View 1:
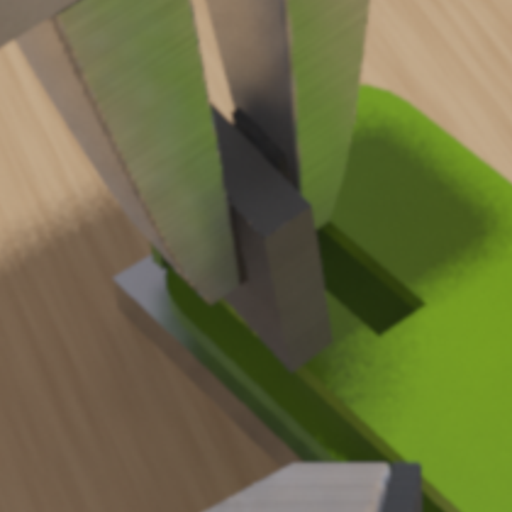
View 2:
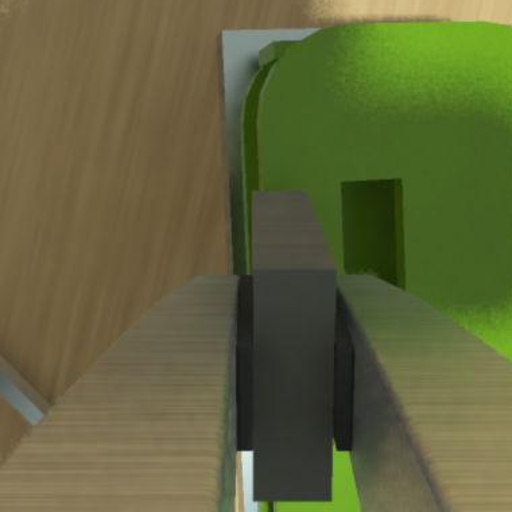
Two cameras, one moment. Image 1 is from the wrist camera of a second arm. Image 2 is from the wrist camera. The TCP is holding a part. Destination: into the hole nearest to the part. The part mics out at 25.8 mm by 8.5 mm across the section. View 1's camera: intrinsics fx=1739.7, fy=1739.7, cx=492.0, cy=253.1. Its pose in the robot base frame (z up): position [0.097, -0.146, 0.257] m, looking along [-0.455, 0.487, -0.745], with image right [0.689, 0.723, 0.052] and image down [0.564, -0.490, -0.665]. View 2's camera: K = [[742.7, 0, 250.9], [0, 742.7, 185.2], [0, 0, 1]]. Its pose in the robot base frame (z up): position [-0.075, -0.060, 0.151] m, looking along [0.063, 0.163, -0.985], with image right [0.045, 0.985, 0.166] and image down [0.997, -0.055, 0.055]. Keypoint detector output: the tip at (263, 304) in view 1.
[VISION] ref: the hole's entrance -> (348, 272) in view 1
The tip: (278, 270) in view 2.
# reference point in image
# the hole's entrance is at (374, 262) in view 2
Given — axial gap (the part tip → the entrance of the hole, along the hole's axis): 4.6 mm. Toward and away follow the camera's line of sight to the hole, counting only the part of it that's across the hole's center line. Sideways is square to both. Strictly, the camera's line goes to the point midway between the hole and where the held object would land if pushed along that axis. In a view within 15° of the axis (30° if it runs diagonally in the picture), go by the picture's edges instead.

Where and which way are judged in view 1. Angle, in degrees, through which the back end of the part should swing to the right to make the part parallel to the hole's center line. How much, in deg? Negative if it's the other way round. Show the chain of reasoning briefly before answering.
Tip at (263, 304)
30 mm back along its center line: (242, 209)
If it were straight, that would be at (254, 177)
The difference has a component of 12.7 px to the left
At about 6.71 px/mm, that's 12.7 / 6.71 = 1.9 mm
Its back end leans asin(1.9 / 30) = 4° that way, so its tip points to the right
Answer: +4

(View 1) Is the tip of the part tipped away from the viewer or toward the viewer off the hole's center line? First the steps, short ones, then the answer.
If it were straight, the part would be seen about 40° from end-on
It's seen about 29° from end-on
Its back end leans 40 - 29 = 11° toward the viewer, so its tip points away from the viewer
Answer: Away

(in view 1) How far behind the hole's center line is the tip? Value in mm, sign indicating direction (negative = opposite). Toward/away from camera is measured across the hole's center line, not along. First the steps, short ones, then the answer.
View 1: tip at (263, 304), hole at (348, 272)
View 2: tip at (278, 270), hole at (374, 262)
Let g be the gap along the axis, d the offset away from view 1's camera, and s the offset to the right in view 1
s ≈ -14.3 mm
In view 1 it looks -5.0 mm out along the axis: 0.66 g + 0.75 d + 0.03 s = -5.0
In view 2 it looks 7.7 mm across the axis (down is positive): -0.99 d + 0.16 s = 7.7
Solving: g = 4.5 mm, d = -10.1 mm
Answer: -10.1

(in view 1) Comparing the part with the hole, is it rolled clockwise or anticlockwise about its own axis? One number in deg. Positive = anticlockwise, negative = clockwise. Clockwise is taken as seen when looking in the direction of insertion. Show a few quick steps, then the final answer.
Across its tip, its midline runs from (243, 319) to (284, 289)
Matched to the hole, that would run from (243, 320) to (283, 289)
So it's rolled about 2° clockwise
Answer: -2
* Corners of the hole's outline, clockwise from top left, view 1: (271, 241), (319, 211), (427, 304), (378, 337)
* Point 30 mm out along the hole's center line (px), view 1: (346, 148)
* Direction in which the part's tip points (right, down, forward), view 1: [-0.01, 0.50, 0.87]
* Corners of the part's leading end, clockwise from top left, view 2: (252, 190), (306, 190), (304, 346), (252, 346)
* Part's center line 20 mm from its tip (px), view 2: (284, 313)
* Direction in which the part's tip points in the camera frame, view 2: [0.00, -0.18, 0.98]
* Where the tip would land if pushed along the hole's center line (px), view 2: (273, 265)
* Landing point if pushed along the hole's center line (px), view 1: (264, 322)
